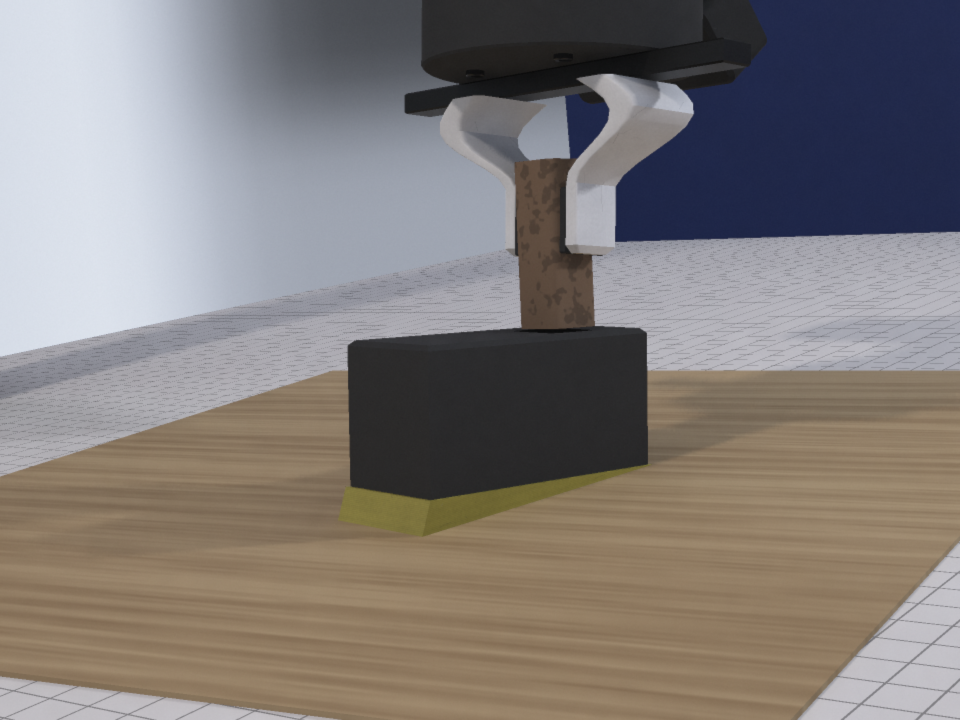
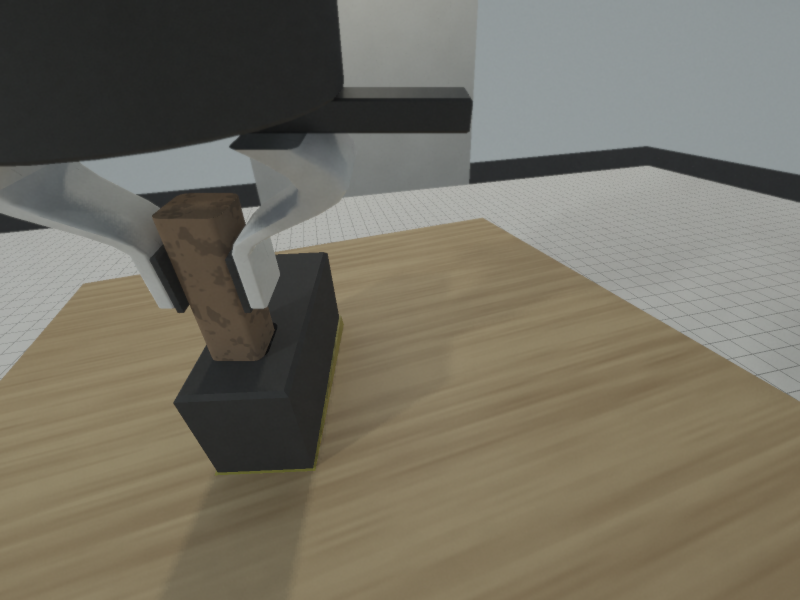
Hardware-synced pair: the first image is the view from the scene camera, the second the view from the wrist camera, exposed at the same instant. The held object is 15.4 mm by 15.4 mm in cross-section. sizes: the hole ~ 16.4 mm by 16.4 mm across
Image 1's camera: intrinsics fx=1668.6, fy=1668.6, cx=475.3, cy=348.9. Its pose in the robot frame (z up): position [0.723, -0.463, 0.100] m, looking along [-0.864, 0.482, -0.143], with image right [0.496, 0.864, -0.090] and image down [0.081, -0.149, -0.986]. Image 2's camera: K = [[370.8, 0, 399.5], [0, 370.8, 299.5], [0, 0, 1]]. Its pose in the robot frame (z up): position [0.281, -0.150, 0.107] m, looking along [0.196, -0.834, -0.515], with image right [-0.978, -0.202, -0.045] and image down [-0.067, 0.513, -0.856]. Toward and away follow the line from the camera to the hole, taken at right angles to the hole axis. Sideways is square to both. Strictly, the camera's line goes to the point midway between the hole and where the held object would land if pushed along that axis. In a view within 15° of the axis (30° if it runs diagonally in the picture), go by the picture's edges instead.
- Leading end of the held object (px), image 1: [558, 327]
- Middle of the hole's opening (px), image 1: [552, 330]
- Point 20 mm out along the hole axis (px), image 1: [552, 255]
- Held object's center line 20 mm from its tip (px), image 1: [555, 252]
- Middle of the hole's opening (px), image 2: [247, 340]
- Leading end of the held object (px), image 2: [244, 342]
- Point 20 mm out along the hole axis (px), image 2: [226, 287]
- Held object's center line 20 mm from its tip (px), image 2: [226, 289]
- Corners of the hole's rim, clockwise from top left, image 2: [230, 324], [279, 321], [266, 357], [211, 360]
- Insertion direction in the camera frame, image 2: [0.04, 0.80, 0.60]
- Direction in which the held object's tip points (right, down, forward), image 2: [0.00, 0.80, 0.60]
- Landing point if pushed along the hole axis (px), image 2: [245, 344]
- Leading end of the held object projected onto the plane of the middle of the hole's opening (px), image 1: [558, 330]

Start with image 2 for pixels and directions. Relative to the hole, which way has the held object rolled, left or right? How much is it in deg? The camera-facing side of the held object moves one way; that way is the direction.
1 degree left

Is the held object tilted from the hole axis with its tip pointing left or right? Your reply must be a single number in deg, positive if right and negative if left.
-2

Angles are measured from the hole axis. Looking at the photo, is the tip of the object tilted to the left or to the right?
To the left.

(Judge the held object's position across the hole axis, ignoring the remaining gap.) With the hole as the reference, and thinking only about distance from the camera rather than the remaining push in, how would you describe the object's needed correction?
Further from the camera

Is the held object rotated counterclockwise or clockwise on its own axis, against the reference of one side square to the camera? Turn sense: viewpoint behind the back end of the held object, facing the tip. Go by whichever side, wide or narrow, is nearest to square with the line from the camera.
Clockwise

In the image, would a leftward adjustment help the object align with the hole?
No
